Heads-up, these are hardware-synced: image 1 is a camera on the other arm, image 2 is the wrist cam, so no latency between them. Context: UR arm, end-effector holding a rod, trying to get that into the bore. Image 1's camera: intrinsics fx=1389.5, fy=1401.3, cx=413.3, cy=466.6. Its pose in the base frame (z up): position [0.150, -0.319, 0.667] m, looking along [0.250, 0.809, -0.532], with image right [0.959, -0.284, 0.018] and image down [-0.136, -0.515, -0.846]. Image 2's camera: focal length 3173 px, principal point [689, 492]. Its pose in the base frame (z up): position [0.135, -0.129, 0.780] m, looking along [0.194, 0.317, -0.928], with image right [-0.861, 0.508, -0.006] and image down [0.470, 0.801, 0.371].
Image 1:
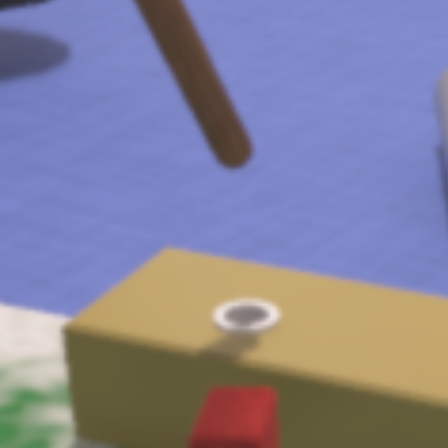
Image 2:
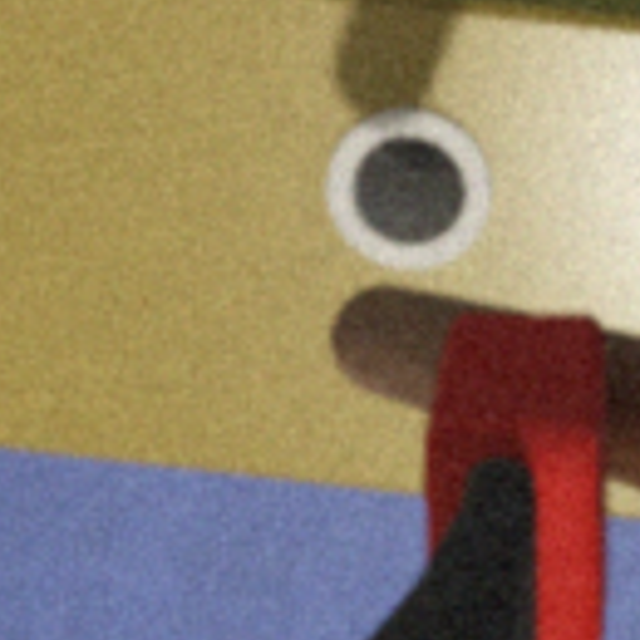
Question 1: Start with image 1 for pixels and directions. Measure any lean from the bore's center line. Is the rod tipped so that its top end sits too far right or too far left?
left
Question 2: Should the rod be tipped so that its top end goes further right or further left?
right
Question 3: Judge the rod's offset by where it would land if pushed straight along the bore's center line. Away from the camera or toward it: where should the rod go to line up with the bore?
Toward it
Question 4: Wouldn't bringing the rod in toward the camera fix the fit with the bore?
Yes
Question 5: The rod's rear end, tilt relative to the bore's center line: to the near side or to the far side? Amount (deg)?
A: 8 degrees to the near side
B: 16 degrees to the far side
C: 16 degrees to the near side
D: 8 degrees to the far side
A
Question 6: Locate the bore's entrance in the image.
[246, 314]
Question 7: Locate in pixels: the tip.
[241, 165]
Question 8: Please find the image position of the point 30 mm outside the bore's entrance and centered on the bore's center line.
[238, 161]
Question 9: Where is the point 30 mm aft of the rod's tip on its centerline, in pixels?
[165, 14]
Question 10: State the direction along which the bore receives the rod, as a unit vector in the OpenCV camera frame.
[-0.02, 0.85, 0.53]
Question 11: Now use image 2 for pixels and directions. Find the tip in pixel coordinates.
[374, 336]
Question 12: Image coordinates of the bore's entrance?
[409, 191]
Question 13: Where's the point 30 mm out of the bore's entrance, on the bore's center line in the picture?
[369, 319]
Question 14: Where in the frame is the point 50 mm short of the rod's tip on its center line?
[571, 391]
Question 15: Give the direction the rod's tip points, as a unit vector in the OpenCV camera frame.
[-0.30, -0.10, 0.95]
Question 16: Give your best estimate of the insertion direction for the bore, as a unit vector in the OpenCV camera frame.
[0.01, -0.37, 0.93]
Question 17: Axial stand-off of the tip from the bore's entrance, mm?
28.6 mm
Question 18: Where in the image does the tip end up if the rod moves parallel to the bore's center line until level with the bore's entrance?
[411, 212]
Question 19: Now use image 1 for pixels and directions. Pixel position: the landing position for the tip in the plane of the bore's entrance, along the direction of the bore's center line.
[248, 310]
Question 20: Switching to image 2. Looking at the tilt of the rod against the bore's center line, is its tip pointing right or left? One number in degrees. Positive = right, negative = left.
-12
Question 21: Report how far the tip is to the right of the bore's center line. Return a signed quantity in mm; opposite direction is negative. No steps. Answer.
+0.7
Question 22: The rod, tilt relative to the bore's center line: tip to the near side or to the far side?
far side
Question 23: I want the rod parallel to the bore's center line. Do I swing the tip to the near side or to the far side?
near side
